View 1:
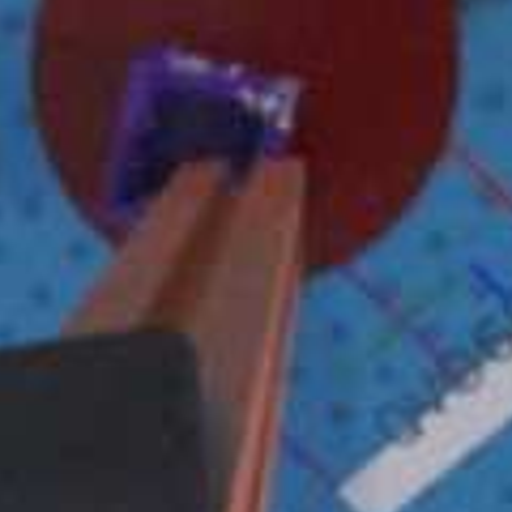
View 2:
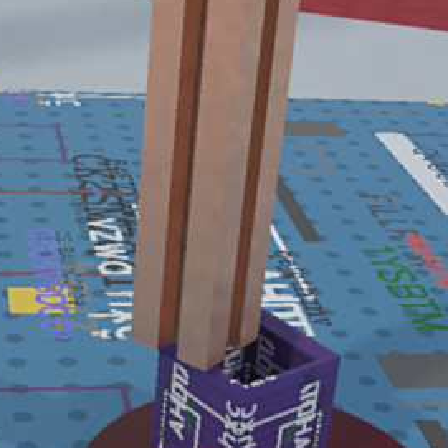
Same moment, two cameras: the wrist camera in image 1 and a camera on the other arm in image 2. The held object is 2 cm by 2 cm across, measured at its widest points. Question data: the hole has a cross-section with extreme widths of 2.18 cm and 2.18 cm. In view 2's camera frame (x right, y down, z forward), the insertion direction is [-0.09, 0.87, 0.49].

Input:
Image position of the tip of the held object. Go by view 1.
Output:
[243, 219]
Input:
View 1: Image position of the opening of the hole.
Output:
[193, 164]
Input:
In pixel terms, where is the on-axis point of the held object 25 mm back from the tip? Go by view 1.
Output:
[229, 255]
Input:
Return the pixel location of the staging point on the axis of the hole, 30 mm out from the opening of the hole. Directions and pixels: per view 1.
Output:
[168, 200]
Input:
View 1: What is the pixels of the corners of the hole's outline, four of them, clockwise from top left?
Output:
[147, 84], [271, 118], [236, 241], [119, 208]
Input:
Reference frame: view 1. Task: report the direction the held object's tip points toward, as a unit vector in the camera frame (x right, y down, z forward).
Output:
[0.18, -0.42, 0.89]
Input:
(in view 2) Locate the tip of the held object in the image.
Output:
[194, 338]
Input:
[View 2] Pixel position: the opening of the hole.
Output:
[250, 344]
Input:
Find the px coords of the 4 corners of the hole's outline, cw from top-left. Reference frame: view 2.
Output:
[181, 335], [255, 312], [319, 353], [244, 379]
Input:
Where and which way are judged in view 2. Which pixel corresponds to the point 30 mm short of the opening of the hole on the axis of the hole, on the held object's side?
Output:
[265, 218]
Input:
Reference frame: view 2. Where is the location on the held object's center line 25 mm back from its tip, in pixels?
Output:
[204, 233]
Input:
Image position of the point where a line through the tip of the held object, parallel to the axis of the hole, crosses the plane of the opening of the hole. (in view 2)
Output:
[193, 344]
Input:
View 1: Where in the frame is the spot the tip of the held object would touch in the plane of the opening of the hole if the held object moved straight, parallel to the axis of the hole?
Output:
[243, 217]
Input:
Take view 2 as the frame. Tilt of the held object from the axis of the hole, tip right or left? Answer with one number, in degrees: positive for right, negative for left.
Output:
0
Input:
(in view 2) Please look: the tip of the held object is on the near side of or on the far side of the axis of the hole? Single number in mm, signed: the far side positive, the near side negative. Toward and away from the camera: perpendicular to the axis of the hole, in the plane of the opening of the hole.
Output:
-3
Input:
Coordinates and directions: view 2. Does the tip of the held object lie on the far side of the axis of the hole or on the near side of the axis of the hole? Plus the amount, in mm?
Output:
near side, 3 mm
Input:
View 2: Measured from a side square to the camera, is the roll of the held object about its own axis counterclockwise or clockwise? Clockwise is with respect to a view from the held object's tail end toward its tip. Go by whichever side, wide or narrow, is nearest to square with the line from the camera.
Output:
clockwise
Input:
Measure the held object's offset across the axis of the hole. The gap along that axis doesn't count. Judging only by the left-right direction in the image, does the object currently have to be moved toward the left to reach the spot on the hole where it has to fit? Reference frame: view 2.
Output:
No
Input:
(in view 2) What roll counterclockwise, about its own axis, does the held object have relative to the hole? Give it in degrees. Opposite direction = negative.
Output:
16
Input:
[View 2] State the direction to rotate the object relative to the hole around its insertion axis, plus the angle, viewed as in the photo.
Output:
clockwise, 16°
